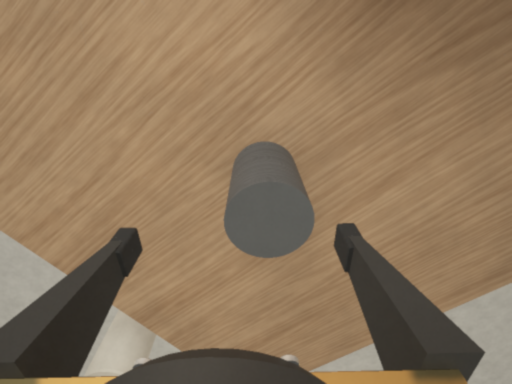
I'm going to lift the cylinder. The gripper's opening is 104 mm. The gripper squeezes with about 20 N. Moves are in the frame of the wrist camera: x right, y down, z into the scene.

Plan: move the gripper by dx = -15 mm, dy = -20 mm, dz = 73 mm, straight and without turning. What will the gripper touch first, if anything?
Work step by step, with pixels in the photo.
Path of the gripper's tip: [237, 237] to [225, 197]
Height above the table: 155 mm to 81 mm
After 59 mm, a finger hits the cylinder at [297, 210].
Answer: The cylinder
